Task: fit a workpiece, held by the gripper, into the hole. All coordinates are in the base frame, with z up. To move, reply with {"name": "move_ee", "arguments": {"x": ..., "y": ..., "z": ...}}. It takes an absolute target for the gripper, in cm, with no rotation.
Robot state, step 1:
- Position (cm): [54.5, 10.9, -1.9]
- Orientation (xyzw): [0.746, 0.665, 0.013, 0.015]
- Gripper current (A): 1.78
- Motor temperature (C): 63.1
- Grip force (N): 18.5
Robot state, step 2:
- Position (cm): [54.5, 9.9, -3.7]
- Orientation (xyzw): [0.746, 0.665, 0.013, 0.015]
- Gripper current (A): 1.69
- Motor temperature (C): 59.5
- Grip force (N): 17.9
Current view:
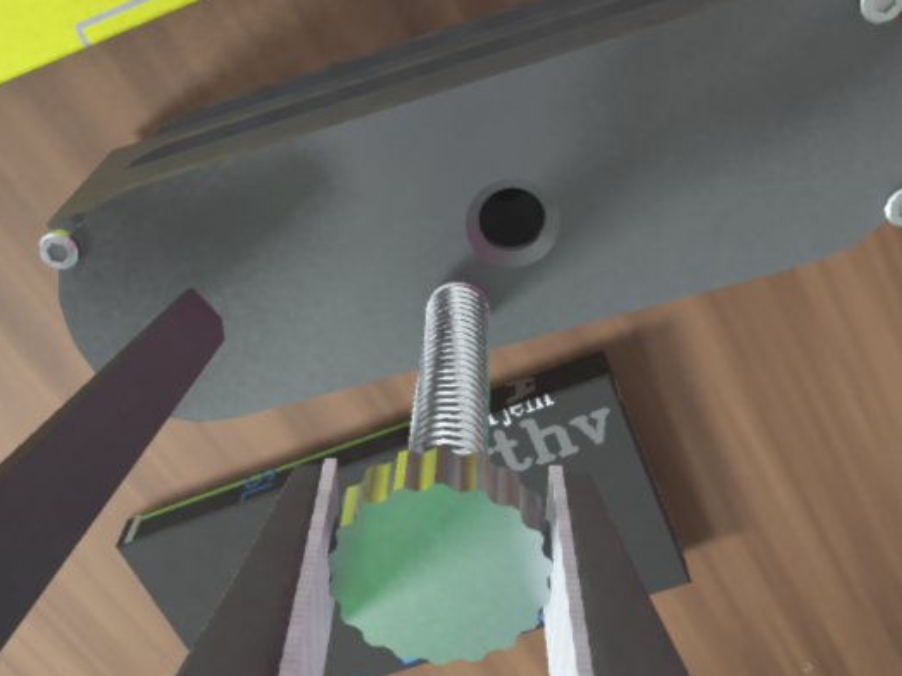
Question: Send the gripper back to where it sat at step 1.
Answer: {"name": "move_ee", "arguments": {"x": 54.5, "y": 10.9, "z": -1.9}}
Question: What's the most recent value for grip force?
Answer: 17.9 N
